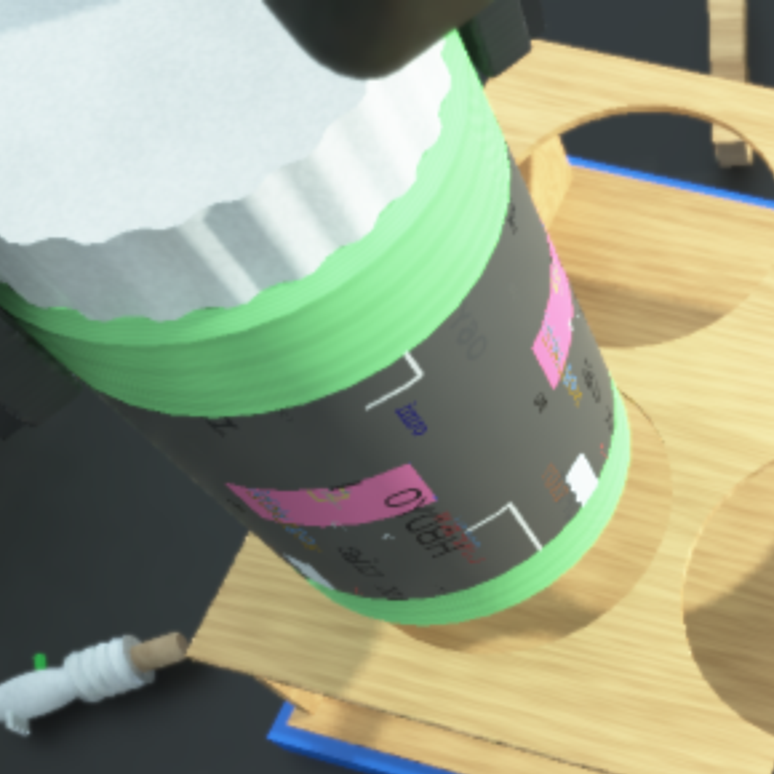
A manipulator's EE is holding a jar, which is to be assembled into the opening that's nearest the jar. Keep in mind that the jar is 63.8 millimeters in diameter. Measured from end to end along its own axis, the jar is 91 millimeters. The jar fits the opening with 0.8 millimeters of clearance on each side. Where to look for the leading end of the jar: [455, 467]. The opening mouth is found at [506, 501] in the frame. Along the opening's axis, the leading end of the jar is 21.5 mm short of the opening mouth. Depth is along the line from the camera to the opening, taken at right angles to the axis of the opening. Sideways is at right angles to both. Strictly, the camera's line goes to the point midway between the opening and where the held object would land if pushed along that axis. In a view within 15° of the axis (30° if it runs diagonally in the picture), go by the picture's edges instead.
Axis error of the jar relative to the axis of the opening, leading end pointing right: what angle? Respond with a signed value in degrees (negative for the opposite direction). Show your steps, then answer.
Leading end at [455, 467]
50 mm back along its center line: [316, 276]
If it were straight, that would be at [323, 276]
The difference has a component of 5.5 px left
At about 7.31 px/mm, that's 5.5 / 7.31 = 0.8 mm
Its top leans asin(0.8 / 50) = 1° that way, so its leading end points right
Answer: +1
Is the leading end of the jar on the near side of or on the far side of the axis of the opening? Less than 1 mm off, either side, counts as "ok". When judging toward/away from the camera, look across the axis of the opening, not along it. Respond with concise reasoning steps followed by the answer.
Leading end at [455, 467], opening at [506, 501]
Gap along the axis ≈ 21.5 mm
Pushed straight in, it lands at [496, 526]
Its miss has a component of 16.2 px to the near side
Scale that way ≈ 4.4 px/mm
Offset = 16.2 / 4.4 = 3.7 mm
Answer: Near side
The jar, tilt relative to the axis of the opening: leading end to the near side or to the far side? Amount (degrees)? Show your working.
If it were straight, the jar would be seen about 37° from end-on
It's seen about 38° from end-on
Its top leans 38 - 37 = 1° to the far side, so its leading end points to the near side
Answer: 1 degree to the near side
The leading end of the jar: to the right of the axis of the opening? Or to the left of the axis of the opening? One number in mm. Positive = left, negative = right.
+4.3
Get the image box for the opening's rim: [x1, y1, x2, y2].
[340, 362, 672, 652]
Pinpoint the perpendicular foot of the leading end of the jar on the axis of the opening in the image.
[467, 440]
